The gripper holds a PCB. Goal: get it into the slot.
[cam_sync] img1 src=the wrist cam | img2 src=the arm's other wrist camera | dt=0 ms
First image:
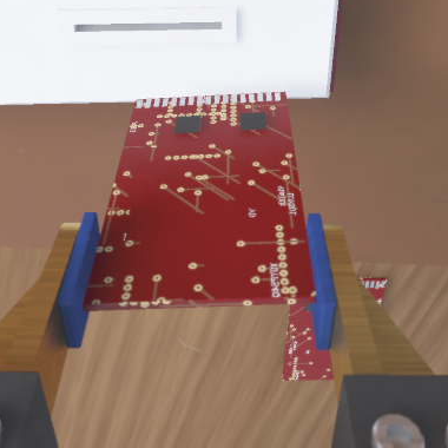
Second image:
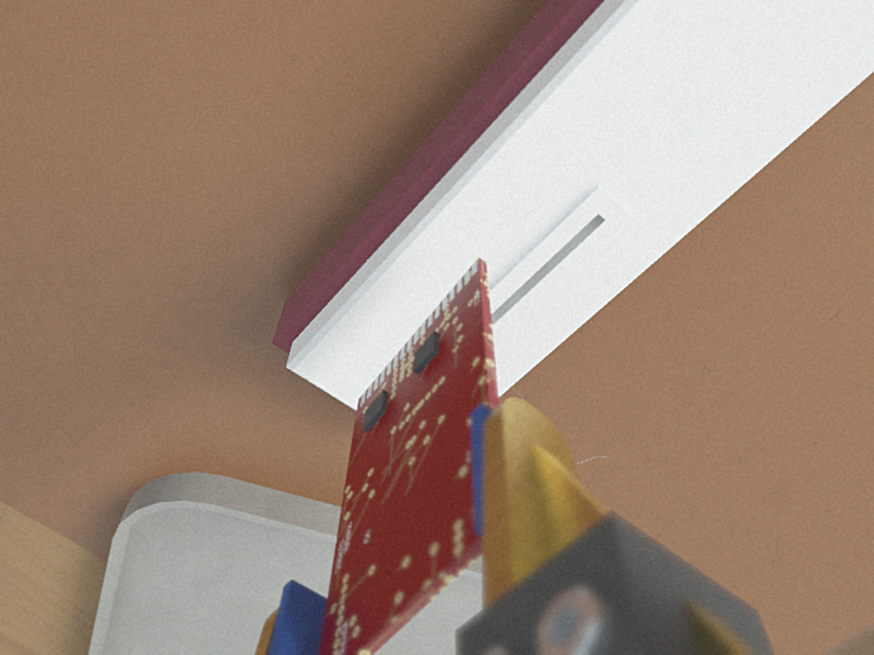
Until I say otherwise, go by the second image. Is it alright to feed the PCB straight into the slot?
Not yet. Swing the PCB's rear end 3 degrees away from the camera, pivoting on its leading end. Roll it 4 degrees clockwise, as seen from its rear end. Shift the PCB 19.6 mm right and 1.6 mm toward the camera. Then slide it straight in.
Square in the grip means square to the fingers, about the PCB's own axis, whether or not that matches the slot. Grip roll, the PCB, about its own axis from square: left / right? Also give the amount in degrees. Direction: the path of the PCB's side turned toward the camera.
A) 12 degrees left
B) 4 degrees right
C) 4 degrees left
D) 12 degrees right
C
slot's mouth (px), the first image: (148, 26)
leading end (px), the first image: (210, 97)
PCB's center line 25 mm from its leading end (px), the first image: (206, 163)
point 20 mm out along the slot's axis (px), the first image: (141, 64)
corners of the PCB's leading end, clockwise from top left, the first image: (135, 98), (285, 91), (285, 96), (136, 104)
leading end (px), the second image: (419, 333)
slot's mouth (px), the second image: (529, 284)
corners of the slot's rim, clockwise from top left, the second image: (461, 342), (598, 213), (606, 220), (468, 348)
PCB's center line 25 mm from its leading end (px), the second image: (414, 425)
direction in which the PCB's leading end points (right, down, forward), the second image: [0.01, -0.52, 0.85]
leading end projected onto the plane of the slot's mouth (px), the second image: (421, 296)
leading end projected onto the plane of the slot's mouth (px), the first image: (209, 74)
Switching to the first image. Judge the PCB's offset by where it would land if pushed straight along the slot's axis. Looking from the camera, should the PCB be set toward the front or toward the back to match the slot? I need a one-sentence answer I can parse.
It should be set toward the front.
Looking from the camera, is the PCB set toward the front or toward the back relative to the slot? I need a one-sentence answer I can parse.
It is set toward the back.
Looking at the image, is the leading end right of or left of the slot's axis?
right
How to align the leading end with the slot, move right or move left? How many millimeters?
left, 15.8 mm
